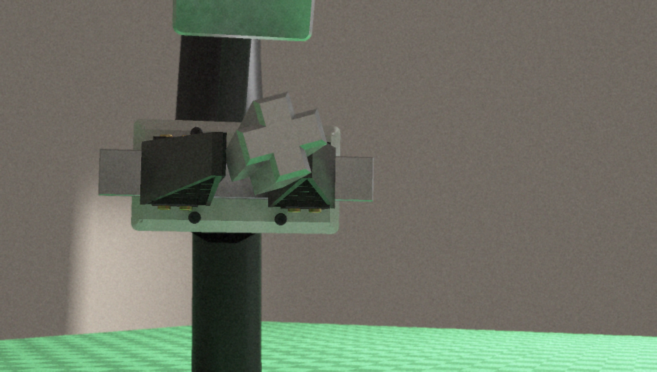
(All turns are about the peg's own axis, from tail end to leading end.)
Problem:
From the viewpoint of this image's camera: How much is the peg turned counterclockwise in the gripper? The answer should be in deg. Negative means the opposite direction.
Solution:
+17
